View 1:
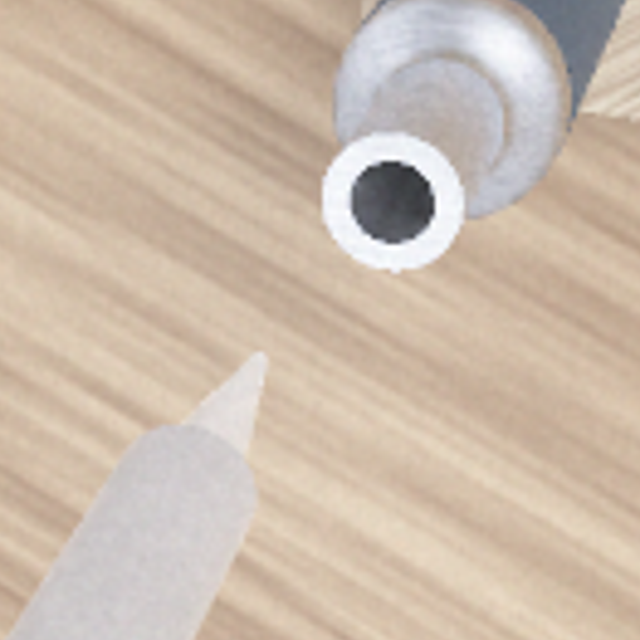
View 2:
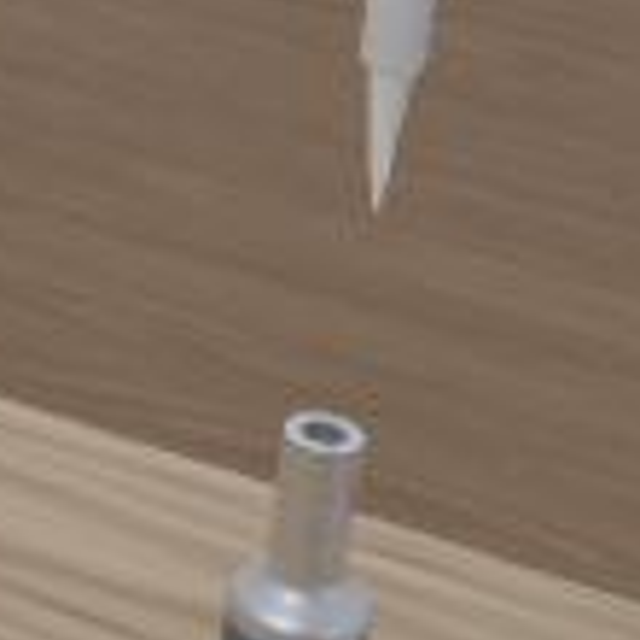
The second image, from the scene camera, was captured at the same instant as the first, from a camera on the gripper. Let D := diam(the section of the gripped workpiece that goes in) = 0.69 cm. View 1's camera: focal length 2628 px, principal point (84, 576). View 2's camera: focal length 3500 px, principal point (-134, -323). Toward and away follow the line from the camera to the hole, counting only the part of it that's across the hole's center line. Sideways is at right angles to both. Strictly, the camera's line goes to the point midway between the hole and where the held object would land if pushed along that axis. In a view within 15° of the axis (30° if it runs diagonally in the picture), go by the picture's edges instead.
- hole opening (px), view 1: (392, 202)
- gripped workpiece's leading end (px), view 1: (259, 360)
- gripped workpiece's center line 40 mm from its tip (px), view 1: (131, 587)
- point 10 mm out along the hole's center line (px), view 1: (371, 238)
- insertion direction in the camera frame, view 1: [0.28, -0.43, 0.86]
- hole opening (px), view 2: (324, 433)
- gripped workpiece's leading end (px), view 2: (375, 207)
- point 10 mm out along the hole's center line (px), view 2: (332, 376)
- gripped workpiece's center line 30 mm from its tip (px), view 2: (396, 29)
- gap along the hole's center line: 3.99 cm
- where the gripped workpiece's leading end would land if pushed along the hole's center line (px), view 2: (342, 434)
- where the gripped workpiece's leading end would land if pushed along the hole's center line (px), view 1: (359, 200)
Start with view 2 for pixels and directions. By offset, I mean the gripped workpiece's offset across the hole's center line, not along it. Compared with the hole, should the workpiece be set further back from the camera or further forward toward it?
Further forward
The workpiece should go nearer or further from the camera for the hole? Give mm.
Nearer, 0.7 mm.
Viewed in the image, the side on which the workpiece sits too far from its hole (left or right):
Right
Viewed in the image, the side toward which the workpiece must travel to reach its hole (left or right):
Left
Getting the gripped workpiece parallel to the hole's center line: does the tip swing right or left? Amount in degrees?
left, 1°
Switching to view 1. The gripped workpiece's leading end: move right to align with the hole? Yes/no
yes
